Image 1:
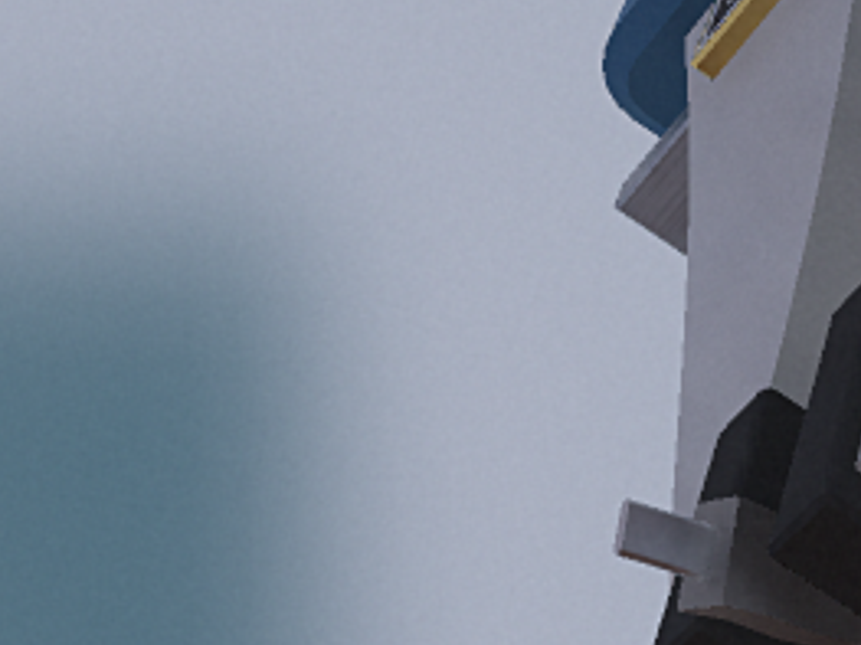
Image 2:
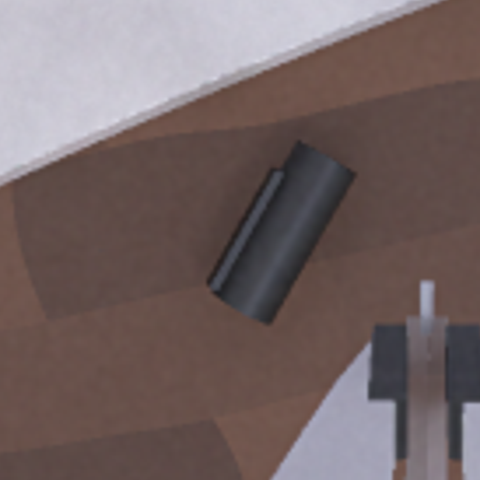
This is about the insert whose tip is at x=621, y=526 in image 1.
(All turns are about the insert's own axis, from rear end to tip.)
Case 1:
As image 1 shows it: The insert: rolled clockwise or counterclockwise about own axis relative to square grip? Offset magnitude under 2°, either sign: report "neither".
Clockwise
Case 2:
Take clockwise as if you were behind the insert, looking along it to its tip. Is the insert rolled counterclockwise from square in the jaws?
Yes
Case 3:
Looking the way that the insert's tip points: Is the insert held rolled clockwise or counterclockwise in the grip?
Counterclockwise
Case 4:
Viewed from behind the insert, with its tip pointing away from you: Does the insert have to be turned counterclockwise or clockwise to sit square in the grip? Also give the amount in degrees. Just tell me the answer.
Clockwise, 32°
